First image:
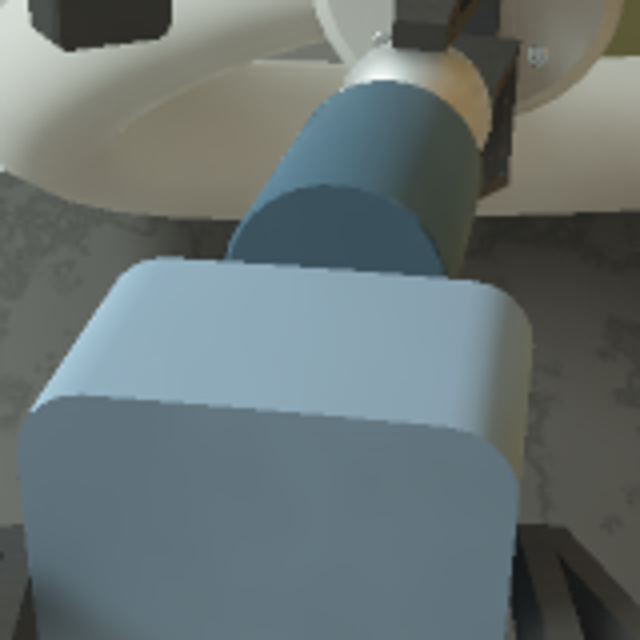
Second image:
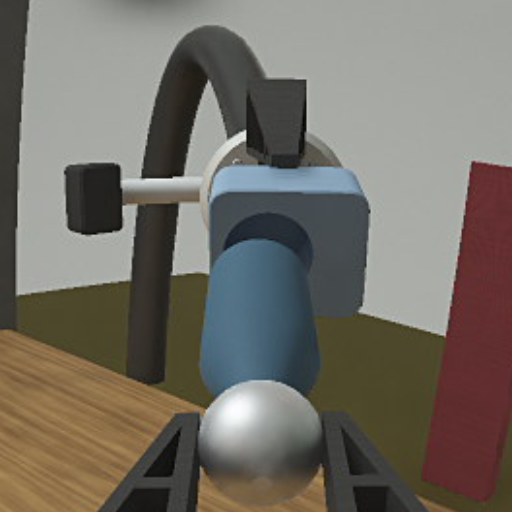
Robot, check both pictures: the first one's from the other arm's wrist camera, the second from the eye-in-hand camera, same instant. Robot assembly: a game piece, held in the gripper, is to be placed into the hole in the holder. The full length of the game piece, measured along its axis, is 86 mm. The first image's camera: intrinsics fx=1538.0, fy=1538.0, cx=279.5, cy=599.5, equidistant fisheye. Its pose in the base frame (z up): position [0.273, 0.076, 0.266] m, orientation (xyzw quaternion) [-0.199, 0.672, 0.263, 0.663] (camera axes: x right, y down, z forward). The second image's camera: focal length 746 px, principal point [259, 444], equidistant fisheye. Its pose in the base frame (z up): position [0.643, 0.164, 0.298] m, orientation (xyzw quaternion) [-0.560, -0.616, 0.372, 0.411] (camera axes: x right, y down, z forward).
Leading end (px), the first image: [334, 288]
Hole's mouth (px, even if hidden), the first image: [314, 427]
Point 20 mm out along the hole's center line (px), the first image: [342, 344]
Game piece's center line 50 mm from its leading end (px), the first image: [394, 157]
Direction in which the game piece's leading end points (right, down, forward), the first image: [-0.21, 0.57, -0.80]
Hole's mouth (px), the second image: [268, 255]
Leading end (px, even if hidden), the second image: [258, 284]
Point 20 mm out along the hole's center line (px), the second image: [269, 279]
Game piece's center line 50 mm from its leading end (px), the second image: [259, 379]
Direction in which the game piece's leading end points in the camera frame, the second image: [-0.01, -0.60, 0.80]
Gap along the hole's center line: 29 mm
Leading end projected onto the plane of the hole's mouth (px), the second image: [258, 248]
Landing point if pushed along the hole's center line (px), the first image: [293, 399]
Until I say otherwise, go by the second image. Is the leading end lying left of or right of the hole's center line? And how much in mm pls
Left, 3 mm
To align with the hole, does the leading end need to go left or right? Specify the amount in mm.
Right, 3 mm
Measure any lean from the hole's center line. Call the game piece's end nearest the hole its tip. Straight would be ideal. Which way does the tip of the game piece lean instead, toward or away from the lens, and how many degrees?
Toward the lens, 1.6°
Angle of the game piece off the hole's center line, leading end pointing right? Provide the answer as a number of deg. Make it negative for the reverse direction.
-0.2
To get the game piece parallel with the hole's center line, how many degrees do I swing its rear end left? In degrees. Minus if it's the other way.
0.2
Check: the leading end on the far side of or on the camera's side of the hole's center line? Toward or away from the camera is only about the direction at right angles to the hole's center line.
Camera's side
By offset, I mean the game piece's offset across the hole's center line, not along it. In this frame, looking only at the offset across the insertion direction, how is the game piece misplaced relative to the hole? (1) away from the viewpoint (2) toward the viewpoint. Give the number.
2
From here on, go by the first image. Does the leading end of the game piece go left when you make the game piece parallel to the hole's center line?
No
